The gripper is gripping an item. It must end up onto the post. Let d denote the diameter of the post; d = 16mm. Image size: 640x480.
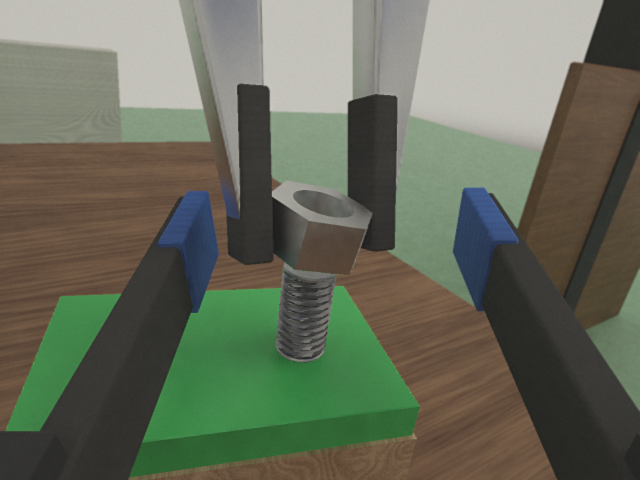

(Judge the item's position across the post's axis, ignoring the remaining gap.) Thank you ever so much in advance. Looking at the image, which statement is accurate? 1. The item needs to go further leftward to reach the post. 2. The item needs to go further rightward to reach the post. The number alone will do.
2
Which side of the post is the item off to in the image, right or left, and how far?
Left, 1 mm
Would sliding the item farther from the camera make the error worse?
No
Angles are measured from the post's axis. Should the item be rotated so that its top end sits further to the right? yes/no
no
